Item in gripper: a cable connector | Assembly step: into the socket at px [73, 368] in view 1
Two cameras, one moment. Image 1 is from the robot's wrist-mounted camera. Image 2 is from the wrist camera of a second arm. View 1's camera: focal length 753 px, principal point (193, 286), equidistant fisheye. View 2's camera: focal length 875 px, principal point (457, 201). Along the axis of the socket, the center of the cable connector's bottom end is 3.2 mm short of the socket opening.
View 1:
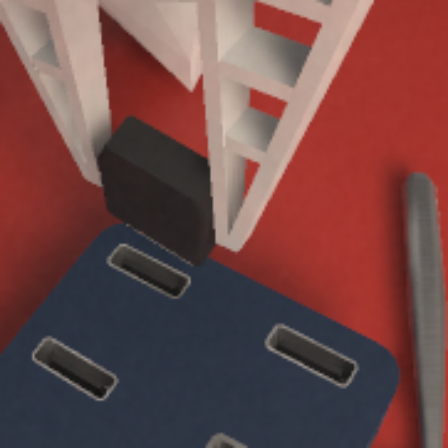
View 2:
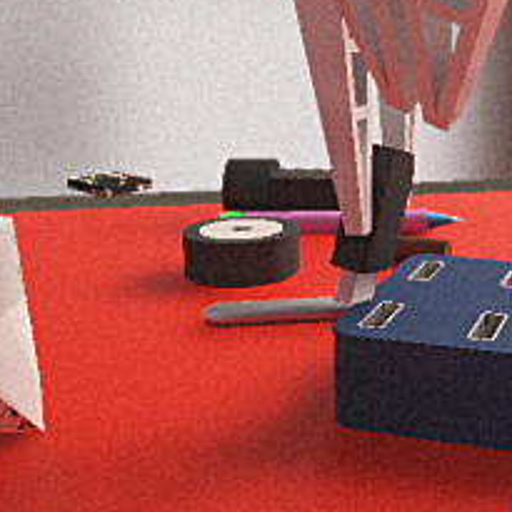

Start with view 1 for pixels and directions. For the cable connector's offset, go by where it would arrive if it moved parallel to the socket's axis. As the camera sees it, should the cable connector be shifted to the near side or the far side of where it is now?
the near side
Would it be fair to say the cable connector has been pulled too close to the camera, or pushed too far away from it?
pushed
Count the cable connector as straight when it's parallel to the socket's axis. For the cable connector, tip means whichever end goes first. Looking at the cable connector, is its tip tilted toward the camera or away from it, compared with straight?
away
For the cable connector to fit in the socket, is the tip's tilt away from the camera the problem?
Yes
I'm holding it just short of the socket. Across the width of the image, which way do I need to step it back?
To the left.
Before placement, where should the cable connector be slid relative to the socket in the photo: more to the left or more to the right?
It should be slid more to the left.
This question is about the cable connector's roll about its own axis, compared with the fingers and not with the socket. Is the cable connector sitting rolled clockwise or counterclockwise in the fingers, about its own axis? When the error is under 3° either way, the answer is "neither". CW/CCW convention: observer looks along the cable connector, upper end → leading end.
neither
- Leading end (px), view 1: (164, 236)
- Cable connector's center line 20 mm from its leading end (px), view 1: (163, 198)
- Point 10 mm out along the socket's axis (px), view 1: (62, 344)
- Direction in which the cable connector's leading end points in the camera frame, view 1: [-0.03, 0.28, 0.96]
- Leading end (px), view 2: (353, 299)
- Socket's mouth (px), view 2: (488, 326)
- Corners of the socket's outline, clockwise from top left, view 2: (485, 313), (506, 315), (491, 340), (469, 337)
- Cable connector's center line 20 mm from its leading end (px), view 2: (373, 218)
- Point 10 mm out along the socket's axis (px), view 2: (489, 284)
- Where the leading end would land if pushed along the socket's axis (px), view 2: (353, 312)
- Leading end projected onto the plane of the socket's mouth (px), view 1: (165, 245)
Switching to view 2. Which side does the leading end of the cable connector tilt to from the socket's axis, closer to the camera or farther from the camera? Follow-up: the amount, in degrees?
10° closer
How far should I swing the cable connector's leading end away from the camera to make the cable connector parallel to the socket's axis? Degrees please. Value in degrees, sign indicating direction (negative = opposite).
10
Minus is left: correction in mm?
31.6 mm
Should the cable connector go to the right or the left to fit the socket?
It should go to the right.
